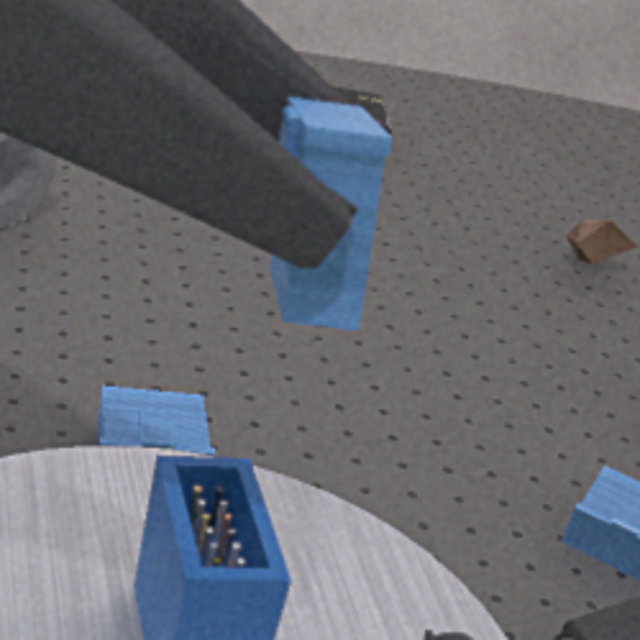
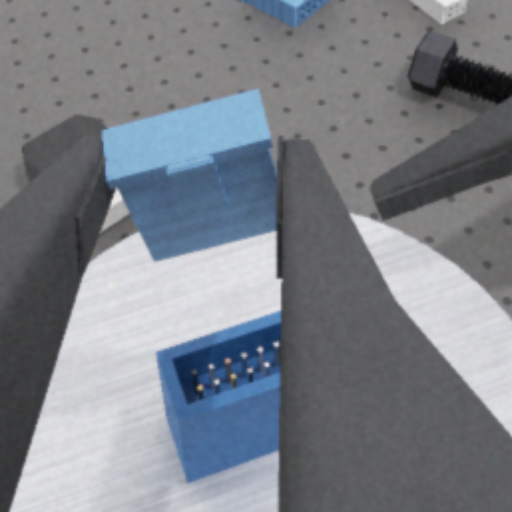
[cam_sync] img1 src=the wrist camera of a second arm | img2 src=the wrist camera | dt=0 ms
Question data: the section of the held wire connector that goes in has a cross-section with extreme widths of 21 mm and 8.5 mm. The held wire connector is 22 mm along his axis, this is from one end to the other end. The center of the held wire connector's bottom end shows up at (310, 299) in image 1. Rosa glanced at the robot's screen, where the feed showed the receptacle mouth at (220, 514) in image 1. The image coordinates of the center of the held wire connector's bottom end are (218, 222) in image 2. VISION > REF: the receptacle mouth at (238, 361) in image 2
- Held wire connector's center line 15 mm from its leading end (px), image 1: (328, 174)
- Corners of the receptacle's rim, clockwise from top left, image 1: (175, 465), (237, 467), (270, 568), (201, 567)
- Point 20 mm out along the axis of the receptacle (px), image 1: (248, 382)
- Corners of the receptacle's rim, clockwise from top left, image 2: (171, 358), (286, 320), (306, 363), (187, 404)
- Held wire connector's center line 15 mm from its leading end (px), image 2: (195, 164)
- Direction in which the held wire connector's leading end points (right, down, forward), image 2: [0.23, 0.68, 0.70]
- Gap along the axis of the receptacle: 31.6 mm
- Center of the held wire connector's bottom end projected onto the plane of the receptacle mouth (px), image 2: (225, 334)
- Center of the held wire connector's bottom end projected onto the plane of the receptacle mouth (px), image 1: (261, 513)
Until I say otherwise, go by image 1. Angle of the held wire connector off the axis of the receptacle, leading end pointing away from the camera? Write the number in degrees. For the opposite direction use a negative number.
-10
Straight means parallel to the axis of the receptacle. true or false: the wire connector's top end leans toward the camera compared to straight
false
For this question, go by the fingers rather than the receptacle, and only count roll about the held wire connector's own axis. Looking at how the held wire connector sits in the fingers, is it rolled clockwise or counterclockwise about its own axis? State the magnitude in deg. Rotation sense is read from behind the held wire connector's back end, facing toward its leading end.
12° counterclockwise
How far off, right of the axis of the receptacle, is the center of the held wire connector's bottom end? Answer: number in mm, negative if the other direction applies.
+5.1
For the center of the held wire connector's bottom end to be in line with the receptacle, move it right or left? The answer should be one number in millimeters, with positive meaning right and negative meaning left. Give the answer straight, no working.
-5.1
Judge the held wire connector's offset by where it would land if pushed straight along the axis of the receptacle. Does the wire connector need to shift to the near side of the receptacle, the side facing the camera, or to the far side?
near
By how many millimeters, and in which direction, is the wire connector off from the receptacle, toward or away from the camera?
2.2 mm away from the camera
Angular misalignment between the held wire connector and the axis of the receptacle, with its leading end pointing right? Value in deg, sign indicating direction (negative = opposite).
+3
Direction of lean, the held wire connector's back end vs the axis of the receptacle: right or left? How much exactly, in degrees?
3° left
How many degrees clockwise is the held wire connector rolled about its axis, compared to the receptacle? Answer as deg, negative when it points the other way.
+11
